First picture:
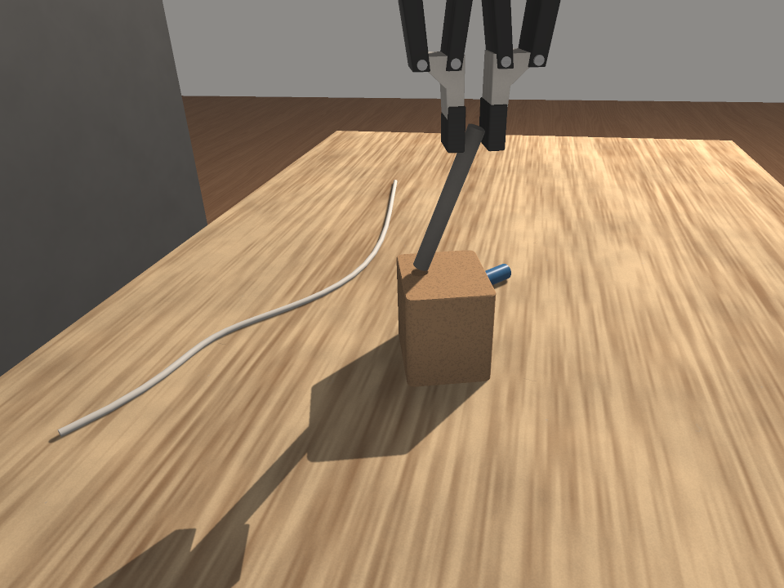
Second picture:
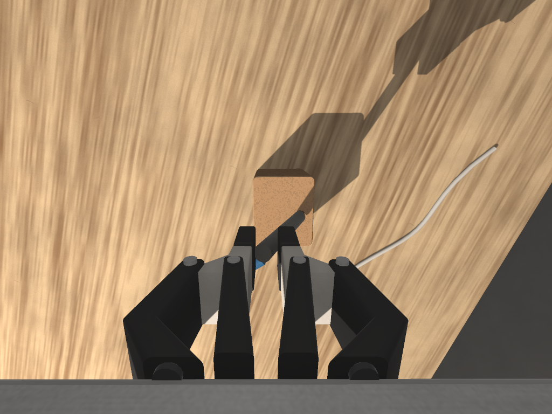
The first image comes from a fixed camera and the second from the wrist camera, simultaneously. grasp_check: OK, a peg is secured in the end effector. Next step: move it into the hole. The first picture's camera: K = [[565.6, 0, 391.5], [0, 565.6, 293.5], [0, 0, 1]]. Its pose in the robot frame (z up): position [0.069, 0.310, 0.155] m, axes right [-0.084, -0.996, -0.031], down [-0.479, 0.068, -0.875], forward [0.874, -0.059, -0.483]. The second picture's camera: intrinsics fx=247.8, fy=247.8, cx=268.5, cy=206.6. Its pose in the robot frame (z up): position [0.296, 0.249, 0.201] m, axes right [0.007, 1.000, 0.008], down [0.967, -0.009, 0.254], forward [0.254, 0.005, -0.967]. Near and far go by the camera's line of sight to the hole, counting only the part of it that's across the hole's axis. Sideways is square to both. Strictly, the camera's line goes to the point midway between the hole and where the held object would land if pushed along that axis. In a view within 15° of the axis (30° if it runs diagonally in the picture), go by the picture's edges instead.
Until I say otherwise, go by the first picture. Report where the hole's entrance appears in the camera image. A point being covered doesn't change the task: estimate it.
(419, 272)
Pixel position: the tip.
(420, 266)
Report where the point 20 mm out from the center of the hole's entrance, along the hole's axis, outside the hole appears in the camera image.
(418, 239)
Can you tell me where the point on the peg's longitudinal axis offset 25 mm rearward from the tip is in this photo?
(436, 227)
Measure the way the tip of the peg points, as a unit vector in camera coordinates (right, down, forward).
[-0.31, 0.81, 0.49]
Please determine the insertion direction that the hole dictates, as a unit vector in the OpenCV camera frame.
[0.03, 0.87, 0.48]
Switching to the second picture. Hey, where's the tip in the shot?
(299, 216)
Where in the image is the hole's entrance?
(299, 216)
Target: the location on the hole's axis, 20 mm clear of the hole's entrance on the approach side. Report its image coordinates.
(303, 224)
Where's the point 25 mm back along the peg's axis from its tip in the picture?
(291, 224)
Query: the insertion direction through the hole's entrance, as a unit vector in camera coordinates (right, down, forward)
[-0.01, -0.25, 0.97]
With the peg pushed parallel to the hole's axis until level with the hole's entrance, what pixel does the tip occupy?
(298, 215)
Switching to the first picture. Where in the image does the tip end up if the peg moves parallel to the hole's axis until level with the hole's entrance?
(420, 272)
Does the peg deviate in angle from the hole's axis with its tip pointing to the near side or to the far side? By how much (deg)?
1.3° to the far side
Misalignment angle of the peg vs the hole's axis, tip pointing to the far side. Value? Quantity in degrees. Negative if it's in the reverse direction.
1.3
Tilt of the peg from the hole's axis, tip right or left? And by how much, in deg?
20.1° left
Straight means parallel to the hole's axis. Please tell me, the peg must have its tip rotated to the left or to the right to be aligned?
To the right.
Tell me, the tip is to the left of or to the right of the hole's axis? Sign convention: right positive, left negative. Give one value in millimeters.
1
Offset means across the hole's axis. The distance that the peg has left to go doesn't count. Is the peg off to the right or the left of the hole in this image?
The right
